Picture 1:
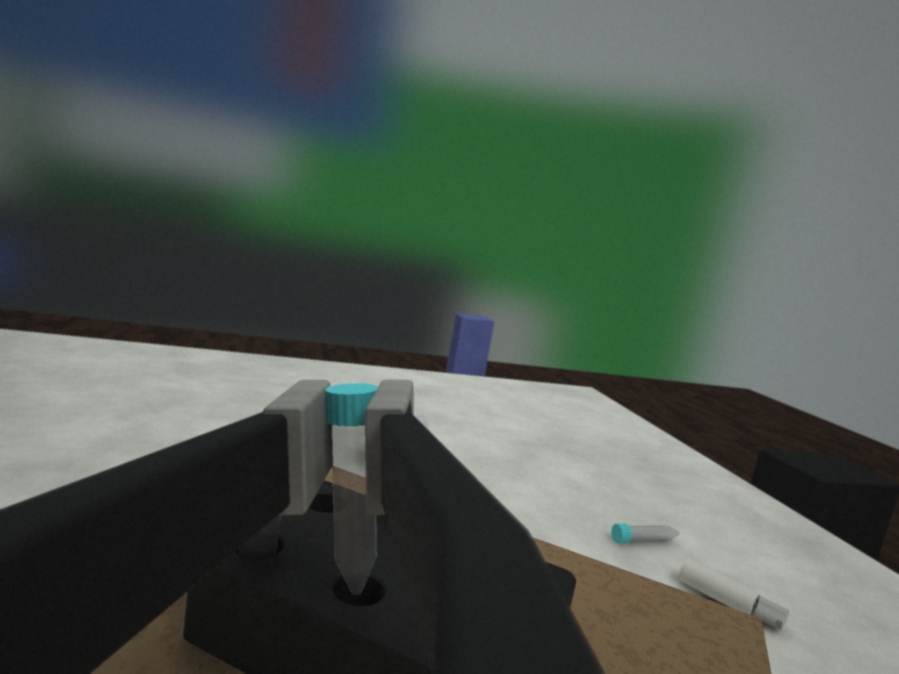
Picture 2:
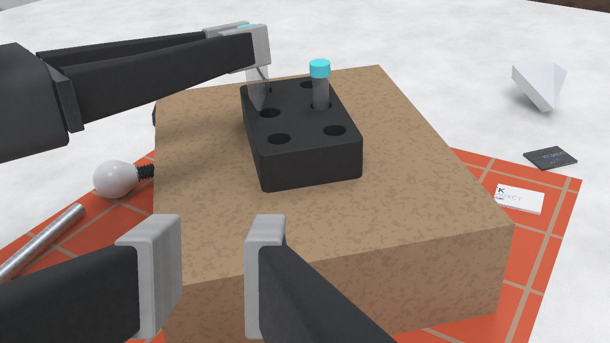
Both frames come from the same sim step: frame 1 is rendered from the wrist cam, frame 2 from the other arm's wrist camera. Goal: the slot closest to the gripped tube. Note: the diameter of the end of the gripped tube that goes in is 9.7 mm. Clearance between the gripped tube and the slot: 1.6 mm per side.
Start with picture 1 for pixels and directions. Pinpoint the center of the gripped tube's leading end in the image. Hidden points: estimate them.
(356, 592)

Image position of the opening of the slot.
(359, 588)

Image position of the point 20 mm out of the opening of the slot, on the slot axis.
(370, 513)

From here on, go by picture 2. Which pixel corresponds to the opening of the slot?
(269, 112)

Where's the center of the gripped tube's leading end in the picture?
(259, 110)

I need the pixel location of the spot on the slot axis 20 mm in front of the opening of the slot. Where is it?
(266, 81)

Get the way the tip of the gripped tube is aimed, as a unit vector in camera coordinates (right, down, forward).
[0.10, 0.91, 0.41]

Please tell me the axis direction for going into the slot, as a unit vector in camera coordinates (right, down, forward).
[0.05, 0.83, 0.56]

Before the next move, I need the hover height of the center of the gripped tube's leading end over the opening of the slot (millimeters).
3.5 mm

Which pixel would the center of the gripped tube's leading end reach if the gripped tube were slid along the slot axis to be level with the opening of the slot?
(259, 115)

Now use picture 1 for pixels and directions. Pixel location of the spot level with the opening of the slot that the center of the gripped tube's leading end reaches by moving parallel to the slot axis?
(354, 605)

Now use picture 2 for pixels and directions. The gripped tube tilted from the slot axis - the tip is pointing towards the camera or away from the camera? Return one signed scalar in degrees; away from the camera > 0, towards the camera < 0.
-9.8

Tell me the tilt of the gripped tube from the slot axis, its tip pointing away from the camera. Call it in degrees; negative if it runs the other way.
-9.8

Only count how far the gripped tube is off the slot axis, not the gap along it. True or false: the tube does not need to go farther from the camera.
False

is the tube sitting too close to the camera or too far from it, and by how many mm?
too close to the camera, 3.3 mm

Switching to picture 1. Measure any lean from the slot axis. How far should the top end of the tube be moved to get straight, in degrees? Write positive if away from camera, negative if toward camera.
-3.7°

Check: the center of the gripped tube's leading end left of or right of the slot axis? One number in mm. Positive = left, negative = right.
0.5
